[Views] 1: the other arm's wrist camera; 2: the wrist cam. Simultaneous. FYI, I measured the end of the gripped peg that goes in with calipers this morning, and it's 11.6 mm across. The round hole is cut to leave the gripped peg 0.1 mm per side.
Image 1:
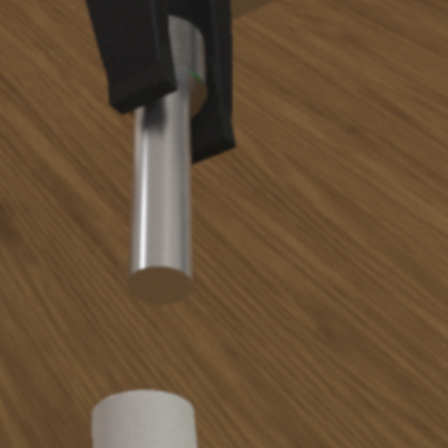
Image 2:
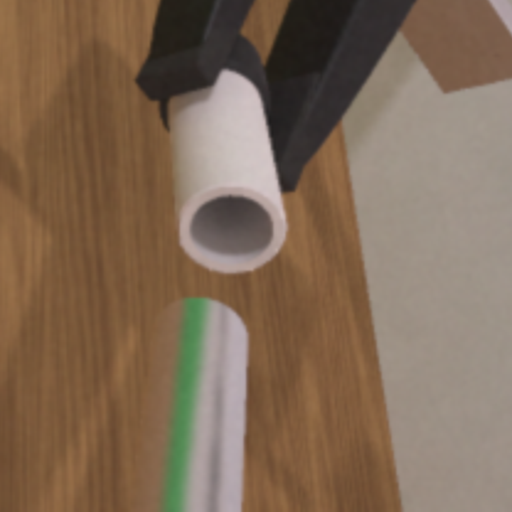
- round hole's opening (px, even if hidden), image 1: (142, 410)
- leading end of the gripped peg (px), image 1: (159, 285)
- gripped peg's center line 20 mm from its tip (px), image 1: (161, 198)
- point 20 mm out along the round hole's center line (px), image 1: (135, 293)
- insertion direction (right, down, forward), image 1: [0.00, 0.74, -0.67]
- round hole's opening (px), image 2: (231, 230)
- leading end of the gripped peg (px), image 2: (200, 336)
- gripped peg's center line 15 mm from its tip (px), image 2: (192, 424)
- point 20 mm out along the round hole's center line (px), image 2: (244, 326)
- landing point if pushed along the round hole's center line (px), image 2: (190, 220)
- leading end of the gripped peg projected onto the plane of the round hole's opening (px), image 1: (170, 420)
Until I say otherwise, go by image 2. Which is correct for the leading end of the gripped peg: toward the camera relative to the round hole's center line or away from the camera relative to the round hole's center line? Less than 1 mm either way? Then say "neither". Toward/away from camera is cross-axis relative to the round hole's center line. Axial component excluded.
toward
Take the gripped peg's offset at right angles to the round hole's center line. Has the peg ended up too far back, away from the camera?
No
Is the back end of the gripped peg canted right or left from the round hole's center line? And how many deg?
7 degrees left
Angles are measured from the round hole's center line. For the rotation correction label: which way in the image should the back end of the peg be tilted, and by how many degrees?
Right, 7°
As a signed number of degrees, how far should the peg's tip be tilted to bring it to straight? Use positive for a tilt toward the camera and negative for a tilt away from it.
+2°
